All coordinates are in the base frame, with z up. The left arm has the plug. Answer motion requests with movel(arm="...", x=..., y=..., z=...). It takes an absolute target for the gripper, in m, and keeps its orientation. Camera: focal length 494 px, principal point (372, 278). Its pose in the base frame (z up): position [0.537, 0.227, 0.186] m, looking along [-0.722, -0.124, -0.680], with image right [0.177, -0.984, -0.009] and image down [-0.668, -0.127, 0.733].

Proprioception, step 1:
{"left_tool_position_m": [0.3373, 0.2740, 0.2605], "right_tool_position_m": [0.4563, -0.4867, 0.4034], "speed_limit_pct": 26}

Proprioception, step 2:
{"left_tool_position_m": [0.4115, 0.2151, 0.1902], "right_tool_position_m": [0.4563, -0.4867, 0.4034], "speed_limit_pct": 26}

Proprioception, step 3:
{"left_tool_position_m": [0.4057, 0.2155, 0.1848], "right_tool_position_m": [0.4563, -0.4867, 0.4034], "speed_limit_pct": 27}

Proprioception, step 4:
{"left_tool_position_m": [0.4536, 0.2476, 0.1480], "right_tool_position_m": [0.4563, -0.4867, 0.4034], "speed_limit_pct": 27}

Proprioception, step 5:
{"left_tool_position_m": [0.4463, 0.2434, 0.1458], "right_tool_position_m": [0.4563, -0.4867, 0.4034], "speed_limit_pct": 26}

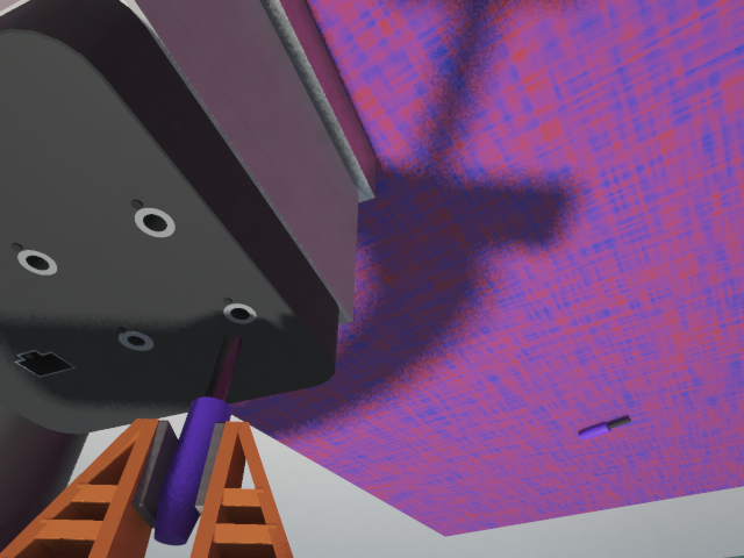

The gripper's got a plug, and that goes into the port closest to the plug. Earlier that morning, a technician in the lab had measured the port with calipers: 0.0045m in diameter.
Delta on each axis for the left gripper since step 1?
[0.1090, -0.0306, -0.1147]
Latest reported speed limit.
26%
